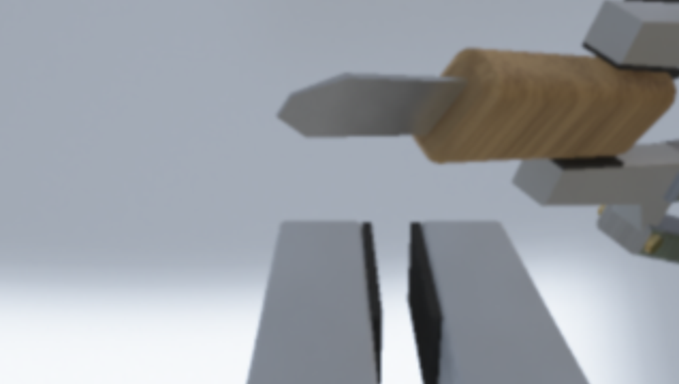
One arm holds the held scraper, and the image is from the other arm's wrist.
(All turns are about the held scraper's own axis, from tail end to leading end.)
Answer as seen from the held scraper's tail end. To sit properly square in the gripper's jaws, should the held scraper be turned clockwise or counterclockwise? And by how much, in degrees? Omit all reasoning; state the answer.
Clockwise, 15 degrees

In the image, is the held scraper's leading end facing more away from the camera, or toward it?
Toward

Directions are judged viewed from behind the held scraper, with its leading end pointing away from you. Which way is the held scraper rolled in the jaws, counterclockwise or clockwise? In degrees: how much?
Counterclockwise, 15 degrees

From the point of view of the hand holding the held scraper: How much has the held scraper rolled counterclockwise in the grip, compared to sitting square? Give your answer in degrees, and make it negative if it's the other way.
15

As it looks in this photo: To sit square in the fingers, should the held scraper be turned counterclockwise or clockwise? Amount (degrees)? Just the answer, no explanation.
Counterclockwise, 15 degrees
